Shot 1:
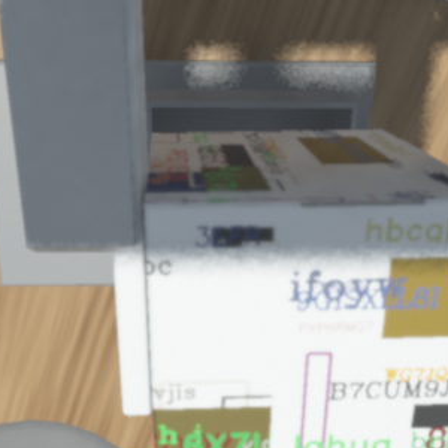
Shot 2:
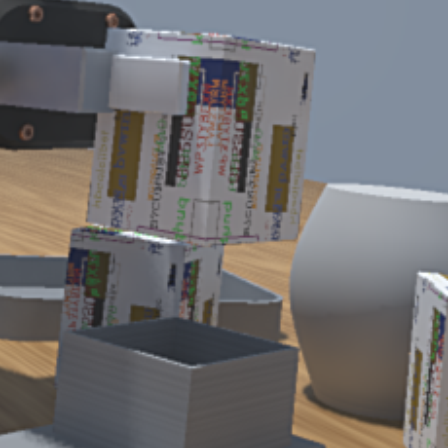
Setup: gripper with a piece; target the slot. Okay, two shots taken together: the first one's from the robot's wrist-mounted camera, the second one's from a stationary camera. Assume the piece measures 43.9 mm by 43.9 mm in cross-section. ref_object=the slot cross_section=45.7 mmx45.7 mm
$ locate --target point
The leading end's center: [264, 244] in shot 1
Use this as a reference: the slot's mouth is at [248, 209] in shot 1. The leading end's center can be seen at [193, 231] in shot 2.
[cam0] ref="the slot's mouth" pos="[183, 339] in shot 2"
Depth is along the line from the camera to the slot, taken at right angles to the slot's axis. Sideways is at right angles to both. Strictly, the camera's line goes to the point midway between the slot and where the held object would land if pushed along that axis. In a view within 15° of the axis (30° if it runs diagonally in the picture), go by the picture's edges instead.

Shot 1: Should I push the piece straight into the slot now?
Yes. It's lined up and straight, so guide it straight in.
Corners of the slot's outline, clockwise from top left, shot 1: [151, 107], [352, 108], [333, 298], [154, 299]
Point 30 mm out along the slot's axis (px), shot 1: [263, 245]
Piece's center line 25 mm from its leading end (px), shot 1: [281, 286]
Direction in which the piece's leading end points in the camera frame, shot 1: [-0.04, -0.47, 0.88]
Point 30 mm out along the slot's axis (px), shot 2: [194, 234]
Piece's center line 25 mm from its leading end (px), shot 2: [202, 145]
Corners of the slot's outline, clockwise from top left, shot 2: [70, 331], [176, 317], [293, 347], [191, 366]
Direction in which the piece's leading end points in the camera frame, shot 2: [-0.10, 0.99, -0.09]
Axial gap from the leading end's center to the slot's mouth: 31 mm
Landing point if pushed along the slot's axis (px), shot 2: [182, 339]
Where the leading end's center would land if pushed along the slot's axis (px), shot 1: [248, 207]
